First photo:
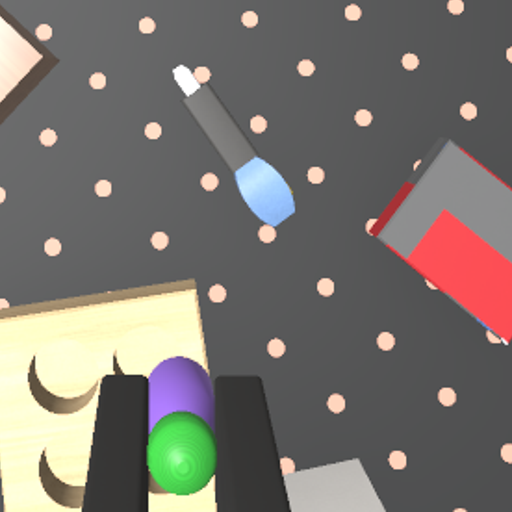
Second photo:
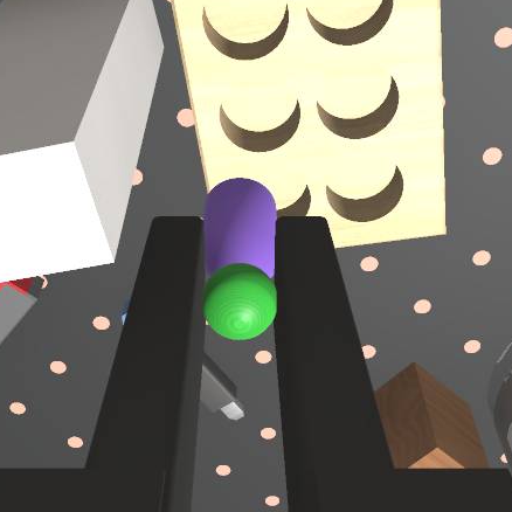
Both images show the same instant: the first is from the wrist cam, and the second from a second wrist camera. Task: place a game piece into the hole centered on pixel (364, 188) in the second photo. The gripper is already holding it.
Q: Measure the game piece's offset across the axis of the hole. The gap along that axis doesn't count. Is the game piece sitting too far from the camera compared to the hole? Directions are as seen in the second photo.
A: No
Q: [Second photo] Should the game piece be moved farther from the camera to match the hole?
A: Yes
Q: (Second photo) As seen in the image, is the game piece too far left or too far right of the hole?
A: Too far left
